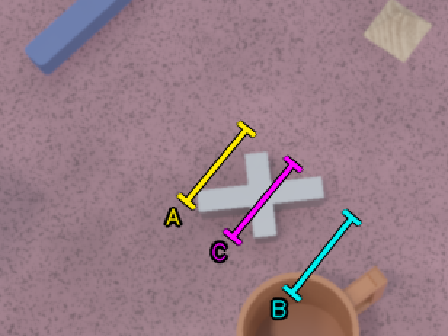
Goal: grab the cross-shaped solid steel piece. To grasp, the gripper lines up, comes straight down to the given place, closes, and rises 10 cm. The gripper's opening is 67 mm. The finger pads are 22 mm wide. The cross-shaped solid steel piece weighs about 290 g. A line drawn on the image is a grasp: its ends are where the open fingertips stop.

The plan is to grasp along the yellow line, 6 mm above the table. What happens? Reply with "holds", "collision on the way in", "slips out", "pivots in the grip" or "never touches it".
slips out
